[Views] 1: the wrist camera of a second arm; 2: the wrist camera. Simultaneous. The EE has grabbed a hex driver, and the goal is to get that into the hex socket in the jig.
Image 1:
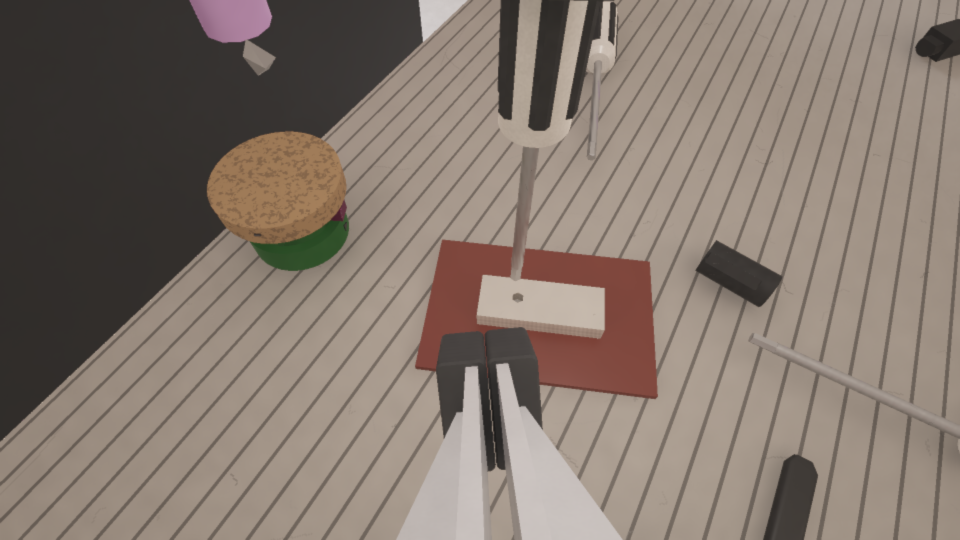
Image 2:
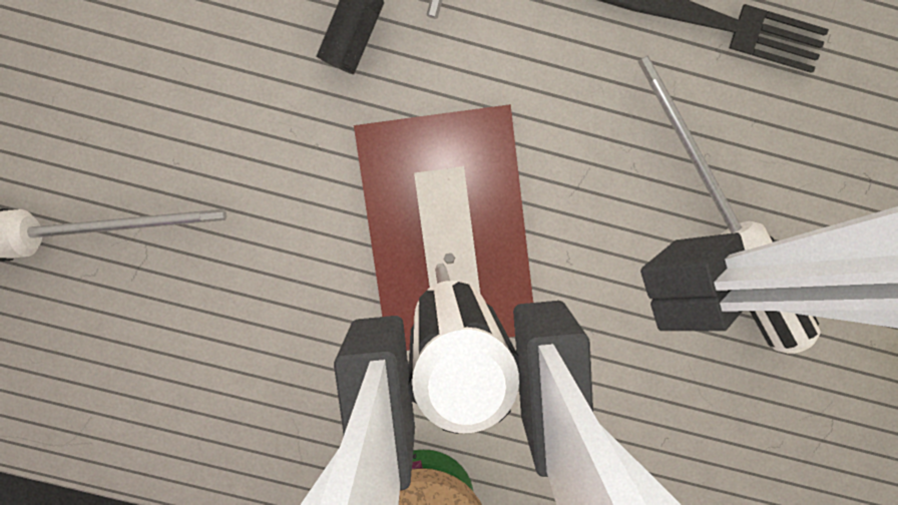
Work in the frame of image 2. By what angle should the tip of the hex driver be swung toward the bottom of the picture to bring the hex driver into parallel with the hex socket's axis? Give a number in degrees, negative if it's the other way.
0

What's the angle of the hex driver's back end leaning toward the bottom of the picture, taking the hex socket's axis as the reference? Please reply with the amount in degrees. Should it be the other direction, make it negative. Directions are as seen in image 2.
0

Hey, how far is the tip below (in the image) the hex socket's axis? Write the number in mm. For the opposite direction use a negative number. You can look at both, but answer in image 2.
3

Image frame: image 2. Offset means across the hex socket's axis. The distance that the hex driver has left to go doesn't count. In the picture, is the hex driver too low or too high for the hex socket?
It's too low in the picture.
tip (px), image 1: (515, 276)
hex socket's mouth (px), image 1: (517, 297)
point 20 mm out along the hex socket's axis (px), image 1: (521, 273)
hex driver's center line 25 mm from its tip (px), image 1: (519, 244)
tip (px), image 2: (440, 268)
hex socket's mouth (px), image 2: (449, 258)
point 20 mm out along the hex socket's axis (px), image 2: (449, 265)
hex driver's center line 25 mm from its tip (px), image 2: (443, 278)
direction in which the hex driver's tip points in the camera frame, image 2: [-0.05, -0.13, 0.99]
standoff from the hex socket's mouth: 11 mm
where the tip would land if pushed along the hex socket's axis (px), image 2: (440, 264)
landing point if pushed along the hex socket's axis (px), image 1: (514, 289)
